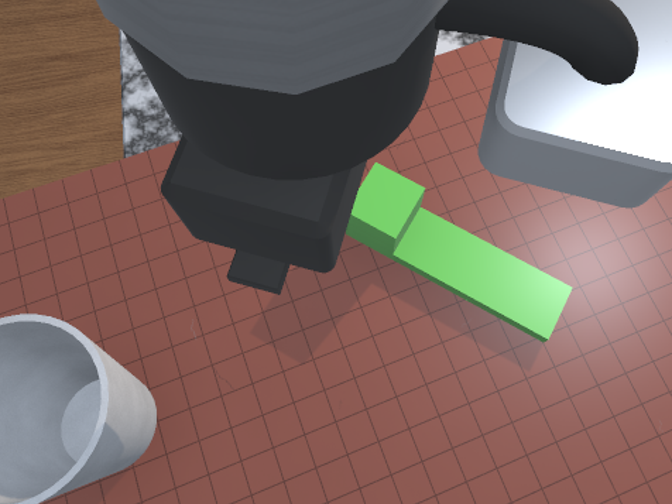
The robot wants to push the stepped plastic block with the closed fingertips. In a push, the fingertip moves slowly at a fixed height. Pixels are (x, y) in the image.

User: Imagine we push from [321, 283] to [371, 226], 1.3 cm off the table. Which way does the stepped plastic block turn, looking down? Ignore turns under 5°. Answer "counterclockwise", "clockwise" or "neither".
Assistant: clockwise
